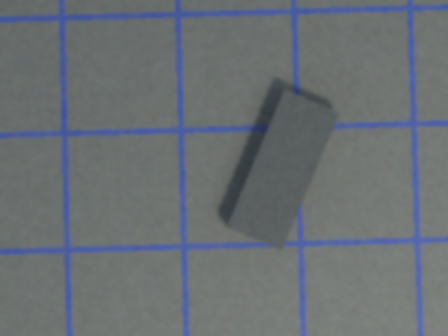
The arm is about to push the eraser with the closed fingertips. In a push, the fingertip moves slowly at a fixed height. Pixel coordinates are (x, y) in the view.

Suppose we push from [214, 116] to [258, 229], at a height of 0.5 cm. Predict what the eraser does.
It slides, and turns counterclockwise by about 30° (seen from above).
